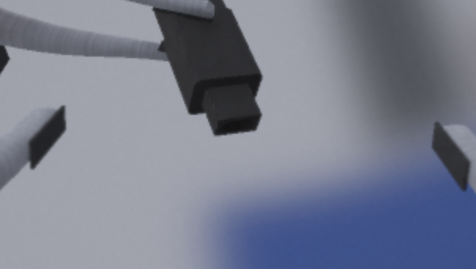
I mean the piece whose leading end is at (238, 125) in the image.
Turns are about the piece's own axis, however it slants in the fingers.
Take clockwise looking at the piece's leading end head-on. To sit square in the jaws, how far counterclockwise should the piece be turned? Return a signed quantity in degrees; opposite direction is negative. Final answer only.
13
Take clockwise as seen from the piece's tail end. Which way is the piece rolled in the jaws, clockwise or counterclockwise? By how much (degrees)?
Counterclockwise, 13°
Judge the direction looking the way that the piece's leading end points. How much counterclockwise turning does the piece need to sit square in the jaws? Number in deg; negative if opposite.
-13
